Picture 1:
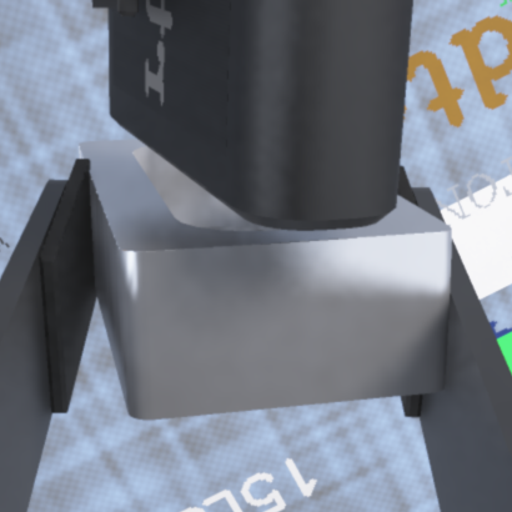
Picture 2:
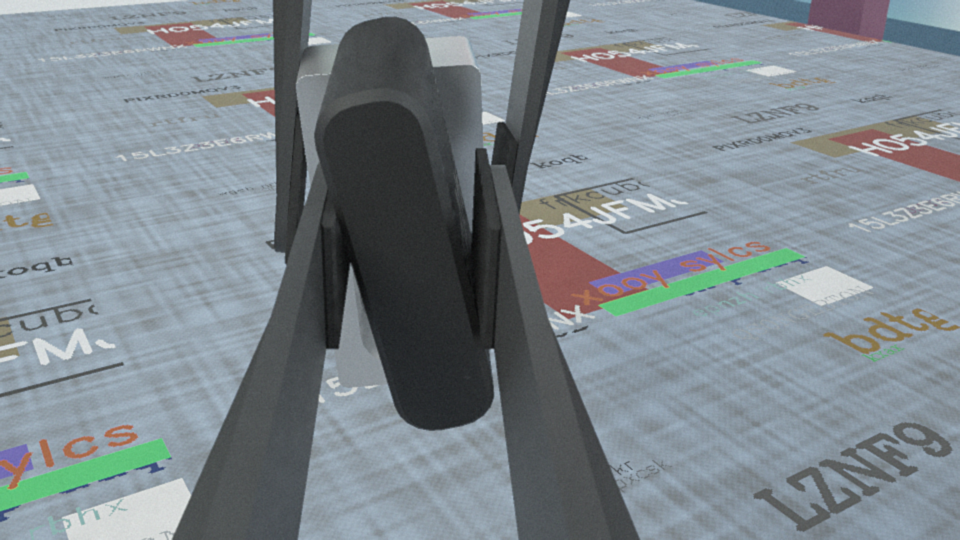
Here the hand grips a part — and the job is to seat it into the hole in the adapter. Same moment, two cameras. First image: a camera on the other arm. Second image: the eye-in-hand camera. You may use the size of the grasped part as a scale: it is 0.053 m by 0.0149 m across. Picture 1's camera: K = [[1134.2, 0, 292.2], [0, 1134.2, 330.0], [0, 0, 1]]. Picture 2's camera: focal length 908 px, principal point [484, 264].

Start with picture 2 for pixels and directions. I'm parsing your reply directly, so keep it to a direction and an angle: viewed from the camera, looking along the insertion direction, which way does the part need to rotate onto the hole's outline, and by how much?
clockwise 9.2°
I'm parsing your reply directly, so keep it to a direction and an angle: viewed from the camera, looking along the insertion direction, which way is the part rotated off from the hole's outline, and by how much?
counterclockwise 9.2°
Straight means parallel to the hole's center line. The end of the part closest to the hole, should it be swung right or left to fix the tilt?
It should be swung left.
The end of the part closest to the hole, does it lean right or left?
It leans right.
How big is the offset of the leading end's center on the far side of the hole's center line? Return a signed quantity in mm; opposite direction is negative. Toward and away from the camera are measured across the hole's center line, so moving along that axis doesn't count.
-17.5
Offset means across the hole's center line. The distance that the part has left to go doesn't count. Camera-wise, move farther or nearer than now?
Farther
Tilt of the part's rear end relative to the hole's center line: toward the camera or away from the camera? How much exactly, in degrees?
Toward, 3.4°
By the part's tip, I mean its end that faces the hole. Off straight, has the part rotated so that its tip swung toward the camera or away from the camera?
Away from the camera
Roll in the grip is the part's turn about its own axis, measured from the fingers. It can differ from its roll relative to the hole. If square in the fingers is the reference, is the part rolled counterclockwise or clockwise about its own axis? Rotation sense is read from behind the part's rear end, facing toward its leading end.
Counterclockwise
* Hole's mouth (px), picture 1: [232, 176]
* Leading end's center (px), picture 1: [231, 163]
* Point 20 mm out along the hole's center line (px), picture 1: [228, 0]
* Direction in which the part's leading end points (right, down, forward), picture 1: [-0.05, 0.93, 0.35]
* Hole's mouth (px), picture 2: [400, 242]
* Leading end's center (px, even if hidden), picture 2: [412, 167]
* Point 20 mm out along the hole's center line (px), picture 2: [405, 300]
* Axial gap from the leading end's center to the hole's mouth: 4.6 mm
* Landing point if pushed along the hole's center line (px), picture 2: [411, 156]
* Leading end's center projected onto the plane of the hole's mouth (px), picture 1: [232, 207]
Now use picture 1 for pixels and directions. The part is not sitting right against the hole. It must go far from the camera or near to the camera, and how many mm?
Far from the camera, by 17.8 mm.
